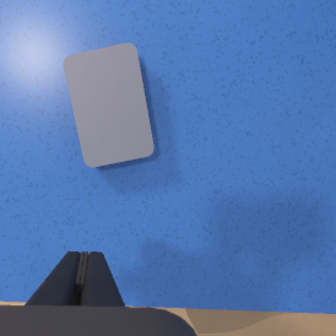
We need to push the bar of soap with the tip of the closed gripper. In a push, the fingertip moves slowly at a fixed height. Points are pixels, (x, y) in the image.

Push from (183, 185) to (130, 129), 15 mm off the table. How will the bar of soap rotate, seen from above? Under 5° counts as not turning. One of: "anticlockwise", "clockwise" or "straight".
straight
